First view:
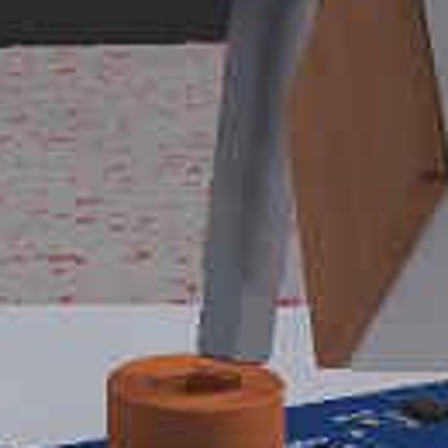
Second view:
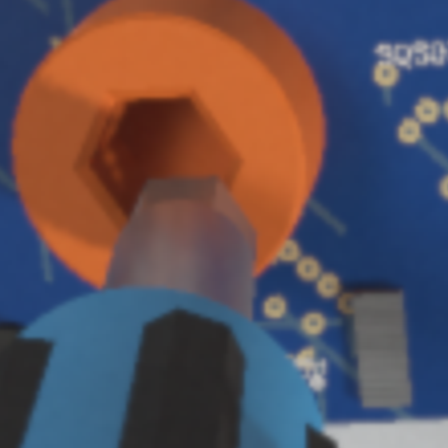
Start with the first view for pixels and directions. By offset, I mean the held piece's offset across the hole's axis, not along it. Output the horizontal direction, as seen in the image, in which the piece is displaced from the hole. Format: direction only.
right

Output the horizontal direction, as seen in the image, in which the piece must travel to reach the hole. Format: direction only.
left

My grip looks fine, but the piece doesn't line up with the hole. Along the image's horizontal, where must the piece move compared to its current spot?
To the left of it.

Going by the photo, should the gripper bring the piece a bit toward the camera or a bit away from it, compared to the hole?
A bit away from the camera, 2.3 mm.

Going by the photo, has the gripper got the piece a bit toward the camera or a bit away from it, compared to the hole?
A bit toward the camera, 2.3 mm.

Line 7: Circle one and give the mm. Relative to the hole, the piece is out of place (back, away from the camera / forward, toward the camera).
Forward, toward the camera, 2.3 mm

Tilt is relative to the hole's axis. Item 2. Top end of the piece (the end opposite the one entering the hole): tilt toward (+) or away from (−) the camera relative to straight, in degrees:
-3°

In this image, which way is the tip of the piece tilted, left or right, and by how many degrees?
Left, 5 degrees

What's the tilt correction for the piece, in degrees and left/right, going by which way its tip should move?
5° right
